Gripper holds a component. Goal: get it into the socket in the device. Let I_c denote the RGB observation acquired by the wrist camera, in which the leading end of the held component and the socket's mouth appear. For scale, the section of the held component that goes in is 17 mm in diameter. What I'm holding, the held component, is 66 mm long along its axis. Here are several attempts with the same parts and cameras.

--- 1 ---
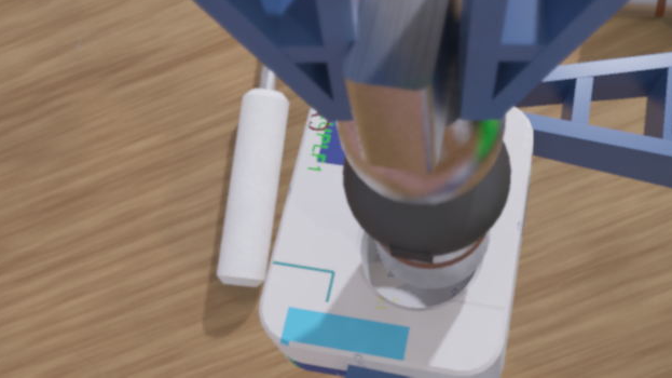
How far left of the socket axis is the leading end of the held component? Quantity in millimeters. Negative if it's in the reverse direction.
-2.2

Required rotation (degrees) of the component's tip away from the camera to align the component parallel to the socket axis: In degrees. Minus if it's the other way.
0

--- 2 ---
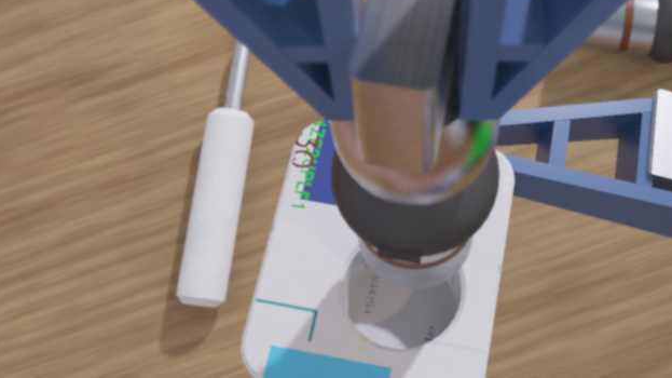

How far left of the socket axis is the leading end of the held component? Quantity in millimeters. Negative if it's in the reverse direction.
-2.2

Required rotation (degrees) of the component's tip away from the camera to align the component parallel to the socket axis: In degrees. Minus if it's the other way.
0

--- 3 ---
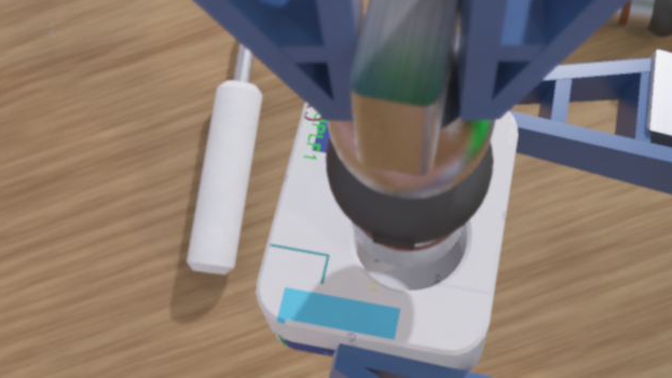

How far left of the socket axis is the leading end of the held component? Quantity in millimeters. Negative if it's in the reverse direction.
0.4

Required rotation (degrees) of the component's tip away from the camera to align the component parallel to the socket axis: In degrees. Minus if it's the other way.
-4

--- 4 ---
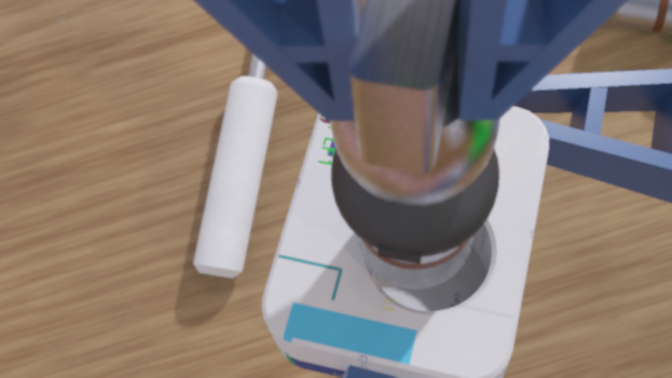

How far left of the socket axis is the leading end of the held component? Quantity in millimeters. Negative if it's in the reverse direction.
2.3

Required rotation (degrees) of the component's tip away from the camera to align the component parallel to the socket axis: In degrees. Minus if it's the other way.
0

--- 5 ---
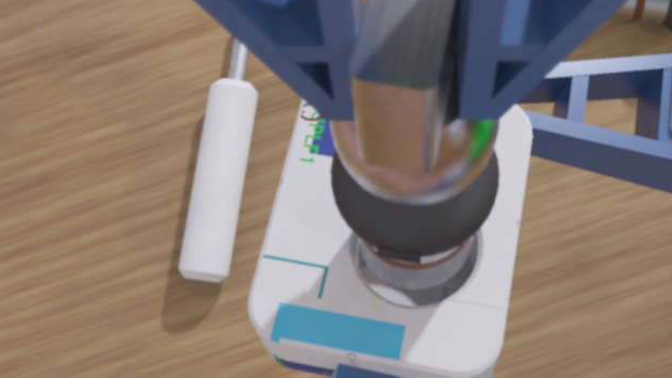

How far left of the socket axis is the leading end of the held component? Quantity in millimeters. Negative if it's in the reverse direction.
0.2

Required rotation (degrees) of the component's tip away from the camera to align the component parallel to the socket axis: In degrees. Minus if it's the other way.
0

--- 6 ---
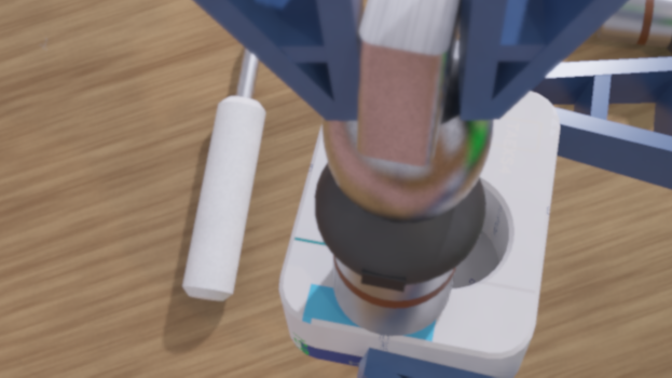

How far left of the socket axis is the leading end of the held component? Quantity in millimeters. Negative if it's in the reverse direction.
7.4

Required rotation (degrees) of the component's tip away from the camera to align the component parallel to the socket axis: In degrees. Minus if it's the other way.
5

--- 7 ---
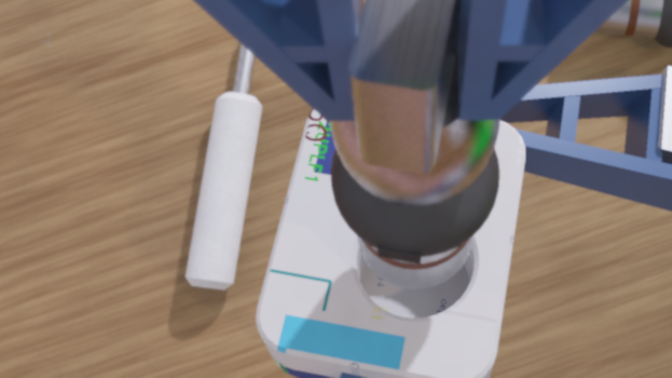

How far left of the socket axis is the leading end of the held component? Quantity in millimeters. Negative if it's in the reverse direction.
0.0

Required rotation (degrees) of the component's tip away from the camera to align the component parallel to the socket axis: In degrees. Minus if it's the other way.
0

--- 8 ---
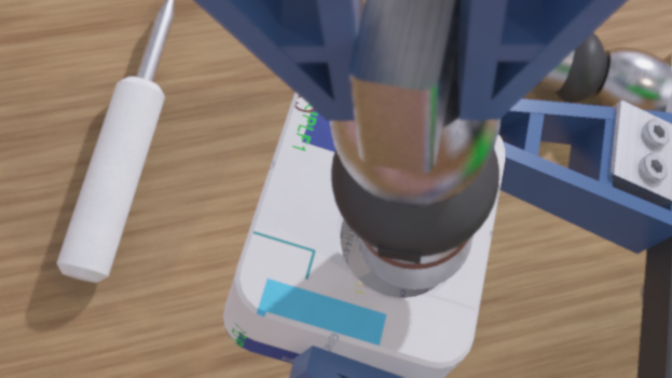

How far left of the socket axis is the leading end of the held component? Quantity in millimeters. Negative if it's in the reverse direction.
-0.1

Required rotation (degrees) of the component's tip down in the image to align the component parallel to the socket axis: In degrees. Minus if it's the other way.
4
